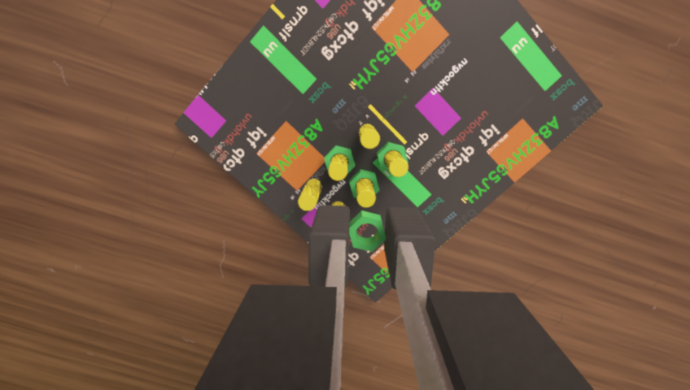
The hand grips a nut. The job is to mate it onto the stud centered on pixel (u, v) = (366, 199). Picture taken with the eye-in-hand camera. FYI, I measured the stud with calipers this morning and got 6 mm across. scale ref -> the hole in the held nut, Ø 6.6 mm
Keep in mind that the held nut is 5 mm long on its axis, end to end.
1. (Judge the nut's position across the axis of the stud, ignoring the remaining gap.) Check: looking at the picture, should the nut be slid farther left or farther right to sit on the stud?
Farther right
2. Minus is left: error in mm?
-1 mm
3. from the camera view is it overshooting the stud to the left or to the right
to the left
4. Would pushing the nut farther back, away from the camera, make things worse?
Yes
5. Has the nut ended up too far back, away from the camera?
Yes
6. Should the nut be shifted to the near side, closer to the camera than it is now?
Yes
